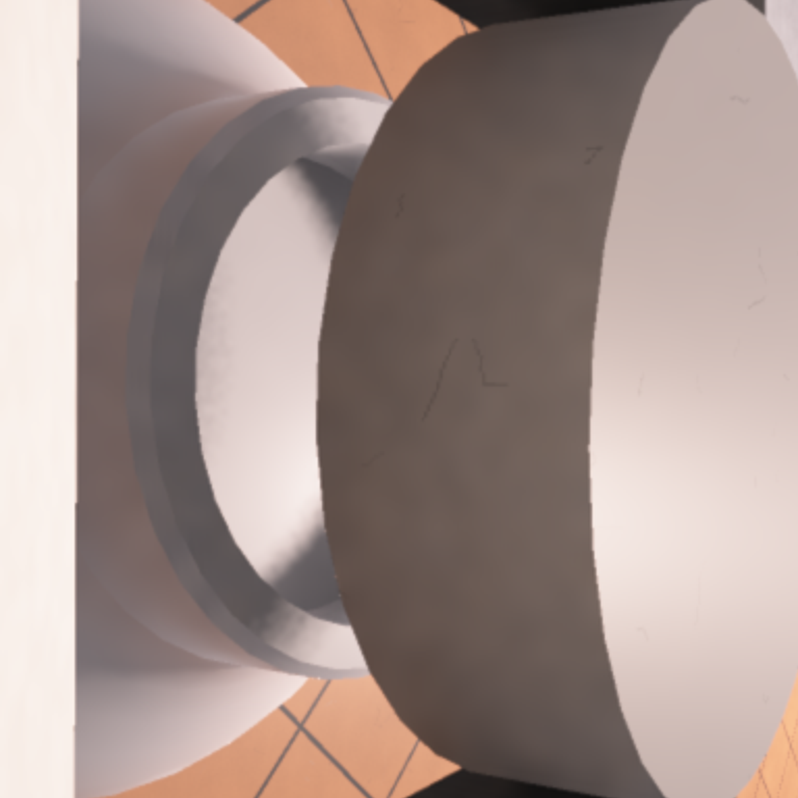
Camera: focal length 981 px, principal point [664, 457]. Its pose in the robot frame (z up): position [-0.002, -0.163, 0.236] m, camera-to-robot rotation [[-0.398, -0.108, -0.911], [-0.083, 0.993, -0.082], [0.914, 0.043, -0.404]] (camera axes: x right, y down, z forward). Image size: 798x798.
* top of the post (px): [394, 389]
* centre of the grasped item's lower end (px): [558, 407]
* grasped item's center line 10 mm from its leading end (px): [670, 411]
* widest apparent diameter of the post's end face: 571 px
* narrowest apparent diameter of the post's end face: 387 px
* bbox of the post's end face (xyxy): [150, 97, 538, 668]
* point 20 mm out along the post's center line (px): [583, 393]
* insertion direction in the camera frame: [-0.91, -0.04, 0.40]
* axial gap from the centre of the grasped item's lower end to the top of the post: 18.9 mm
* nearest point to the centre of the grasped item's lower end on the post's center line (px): [571, 392]
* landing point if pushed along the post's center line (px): [379, 403]
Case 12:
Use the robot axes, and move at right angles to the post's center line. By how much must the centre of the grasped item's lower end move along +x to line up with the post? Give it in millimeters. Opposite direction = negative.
-1.8
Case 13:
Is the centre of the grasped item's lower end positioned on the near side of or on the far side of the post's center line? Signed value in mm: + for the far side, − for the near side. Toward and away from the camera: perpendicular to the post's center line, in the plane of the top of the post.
-2.1
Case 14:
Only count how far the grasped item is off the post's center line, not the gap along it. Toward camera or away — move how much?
2.1 mm away from the camera.
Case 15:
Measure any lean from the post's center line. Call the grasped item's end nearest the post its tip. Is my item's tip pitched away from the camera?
No.
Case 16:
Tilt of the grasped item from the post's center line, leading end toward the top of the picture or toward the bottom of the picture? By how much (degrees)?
0°
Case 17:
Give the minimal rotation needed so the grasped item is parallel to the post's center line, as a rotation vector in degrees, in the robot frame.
[0, 2, 0]
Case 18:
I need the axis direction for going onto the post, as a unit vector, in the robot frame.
[0.00, 0.00, -1.00]
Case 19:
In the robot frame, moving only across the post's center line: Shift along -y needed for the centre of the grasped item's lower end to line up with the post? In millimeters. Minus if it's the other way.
+1.6
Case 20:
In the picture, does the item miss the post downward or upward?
It misses downward in the picture.
